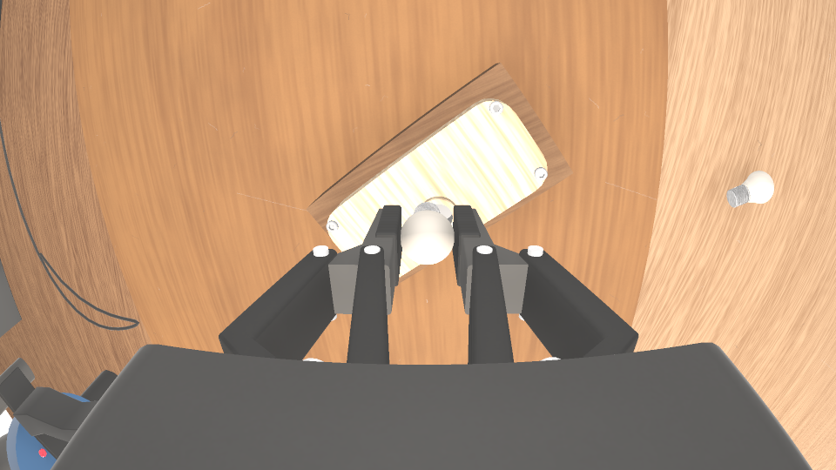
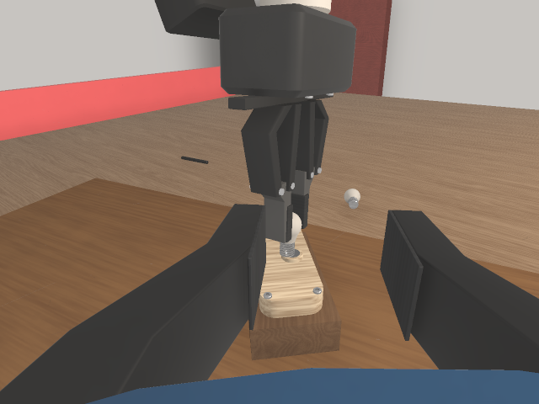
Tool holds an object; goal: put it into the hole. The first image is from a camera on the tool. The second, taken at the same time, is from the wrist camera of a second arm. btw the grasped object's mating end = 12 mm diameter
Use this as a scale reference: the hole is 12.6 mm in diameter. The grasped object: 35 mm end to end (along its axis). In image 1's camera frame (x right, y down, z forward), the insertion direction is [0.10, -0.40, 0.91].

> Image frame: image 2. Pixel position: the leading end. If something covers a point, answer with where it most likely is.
(286, 253)
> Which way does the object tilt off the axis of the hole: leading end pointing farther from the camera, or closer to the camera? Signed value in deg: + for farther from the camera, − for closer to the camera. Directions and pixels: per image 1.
1
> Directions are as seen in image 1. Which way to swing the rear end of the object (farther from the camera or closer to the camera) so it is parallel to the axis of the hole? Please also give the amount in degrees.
1 deg farther
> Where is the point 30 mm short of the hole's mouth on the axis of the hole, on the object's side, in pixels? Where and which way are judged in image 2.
(292, 220)
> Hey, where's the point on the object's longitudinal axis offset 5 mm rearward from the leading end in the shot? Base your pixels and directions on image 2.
(287, 248)
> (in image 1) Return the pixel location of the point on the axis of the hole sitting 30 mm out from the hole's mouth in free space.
(433, 246)
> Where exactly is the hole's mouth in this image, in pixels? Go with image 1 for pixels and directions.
(438, 217)
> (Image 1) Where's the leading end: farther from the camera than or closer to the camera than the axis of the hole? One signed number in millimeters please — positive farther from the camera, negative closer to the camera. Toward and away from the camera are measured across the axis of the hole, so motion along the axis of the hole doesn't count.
-1.0
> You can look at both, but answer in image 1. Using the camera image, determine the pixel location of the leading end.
(427, 214)
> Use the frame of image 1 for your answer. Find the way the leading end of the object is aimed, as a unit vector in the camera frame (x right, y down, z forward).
[0.00, -0.40, 0.92]
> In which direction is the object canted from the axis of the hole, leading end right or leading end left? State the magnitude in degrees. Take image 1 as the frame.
5 deg left
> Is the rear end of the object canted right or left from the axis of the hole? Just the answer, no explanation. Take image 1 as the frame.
right
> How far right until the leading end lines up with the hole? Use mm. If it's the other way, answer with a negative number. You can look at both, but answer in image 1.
5.3
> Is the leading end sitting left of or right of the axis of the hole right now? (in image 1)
left
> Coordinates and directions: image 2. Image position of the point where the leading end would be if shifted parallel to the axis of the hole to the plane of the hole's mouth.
(286, 255)
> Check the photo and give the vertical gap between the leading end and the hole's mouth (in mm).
1.5
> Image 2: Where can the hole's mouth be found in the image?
(292, 253)
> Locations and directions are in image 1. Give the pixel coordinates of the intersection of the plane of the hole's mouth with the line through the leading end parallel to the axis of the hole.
(427, 212)
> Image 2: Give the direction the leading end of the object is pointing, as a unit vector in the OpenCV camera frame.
[-0.02, 0.94, 0.35]
